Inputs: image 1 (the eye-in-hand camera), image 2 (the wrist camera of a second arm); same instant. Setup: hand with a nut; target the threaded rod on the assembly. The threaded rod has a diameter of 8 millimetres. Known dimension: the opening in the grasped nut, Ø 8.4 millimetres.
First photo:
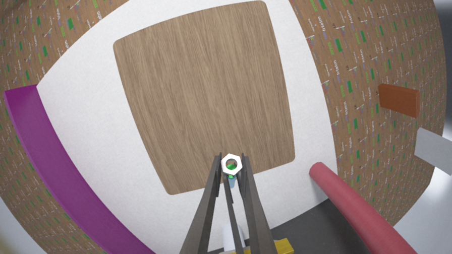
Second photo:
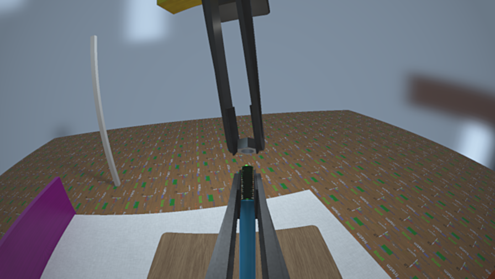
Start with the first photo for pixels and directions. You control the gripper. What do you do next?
It's lined up and straight, so push it straight on.
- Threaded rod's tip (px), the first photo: (231, 169)
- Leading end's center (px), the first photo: (231, 166)
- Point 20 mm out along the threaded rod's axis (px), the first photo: (231, 163)
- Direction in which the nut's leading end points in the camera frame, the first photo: [0.03, 0.41, 0.91]
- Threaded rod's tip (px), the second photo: (247, 166)
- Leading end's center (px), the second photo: (247, 151)
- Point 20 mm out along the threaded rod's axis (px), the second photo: (247, 137)
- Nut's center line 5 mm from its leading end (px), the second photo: (247, 144)
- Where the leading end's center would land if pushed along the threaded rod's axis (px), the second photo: (247, 166)
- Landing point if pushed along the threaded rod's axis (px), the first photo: (231, 169)
